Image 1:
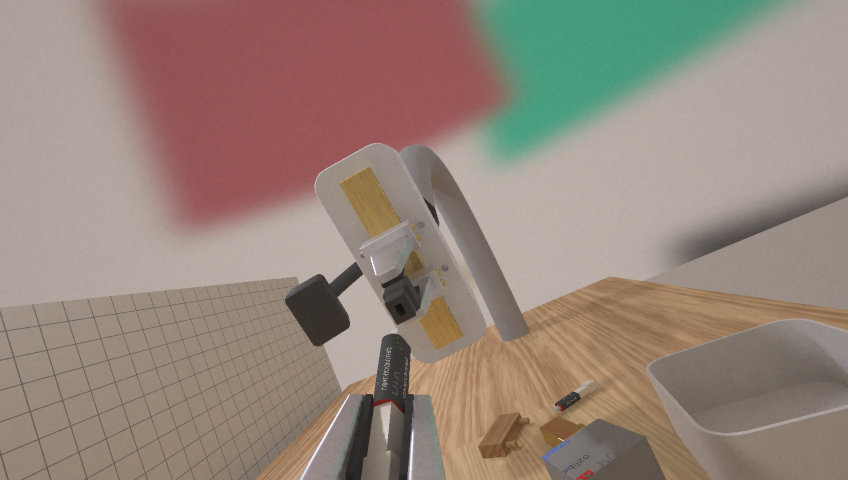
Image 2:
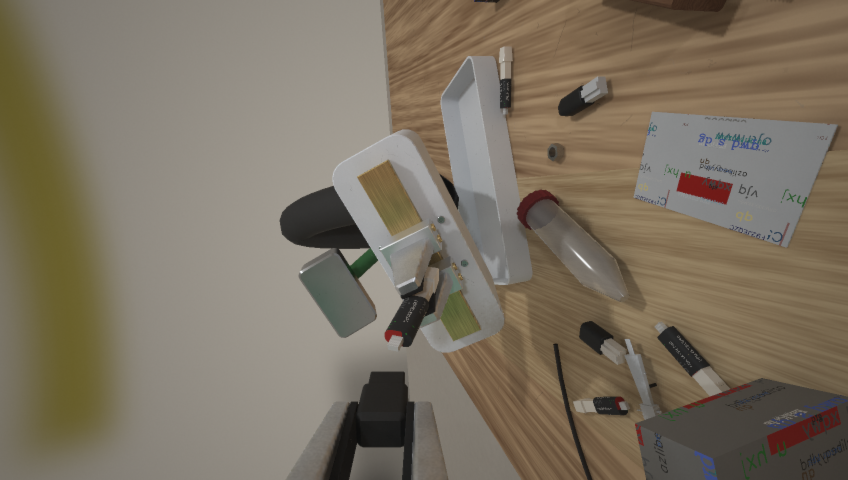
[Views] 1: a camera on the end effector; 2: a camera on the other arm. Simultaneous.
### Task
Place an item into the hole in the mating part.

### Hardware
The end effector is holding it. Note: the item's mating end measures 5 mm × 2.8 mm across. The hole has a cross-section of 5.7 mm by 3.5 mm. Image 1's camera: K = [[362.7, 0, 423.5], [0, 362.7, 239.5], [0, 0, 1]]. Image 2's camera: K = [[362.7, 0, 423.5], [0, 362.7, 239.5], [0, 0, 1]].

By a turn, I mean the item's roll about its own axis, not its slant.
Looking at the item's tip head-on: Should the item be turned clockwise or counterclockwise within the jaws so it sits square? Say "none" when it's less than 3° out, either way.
counterclockwise

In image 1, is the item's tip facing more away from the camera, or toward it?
away

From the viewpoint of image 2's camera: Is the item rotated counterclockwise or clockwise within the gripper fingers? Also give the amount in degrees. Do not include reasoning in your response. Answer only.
clockwise, 28°

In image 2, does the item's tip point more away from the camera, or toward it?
toward

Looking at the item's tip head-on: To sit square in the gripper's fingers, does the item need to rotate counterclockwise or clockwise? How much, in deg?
counterclockwise, 28°
